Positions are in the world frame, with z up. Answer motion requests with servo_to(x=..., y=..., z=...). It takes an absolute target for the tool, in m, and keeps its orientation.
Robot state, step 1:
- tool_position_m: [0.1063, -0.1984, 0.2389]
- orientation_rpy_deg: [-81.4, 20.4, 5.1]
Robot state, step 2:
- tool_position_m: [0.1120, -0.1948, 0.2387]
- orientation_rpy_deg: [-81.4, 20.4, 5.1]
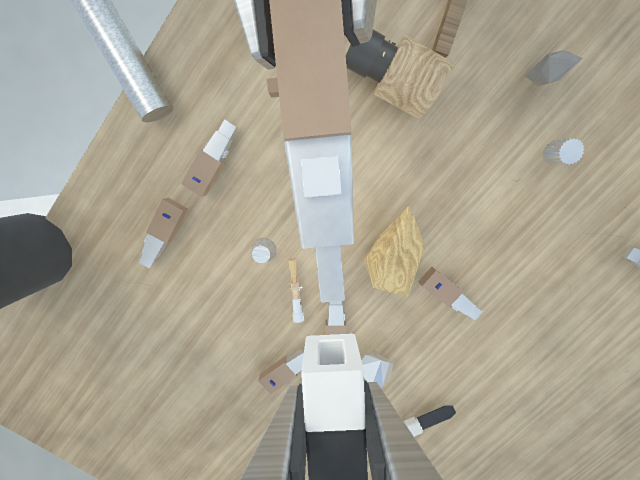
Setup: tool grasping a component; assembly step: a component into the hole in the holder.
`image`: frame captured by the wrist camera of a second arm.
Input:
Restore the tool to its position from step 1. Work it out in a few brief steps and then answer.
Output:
Now at [0.1120, -0.1948, 0.2387]
Move by [-0.0057, -0.0036, 0.0002]
x: 0.1120 - 0.0057 = 0.1063
y: -0.1948 - 0.0036 = -0.1984
z: 0.2387 + 0.0002 = 0.2389
Final answer: servo_to(x=0.1063, y=-0.1984, z=0.2389)
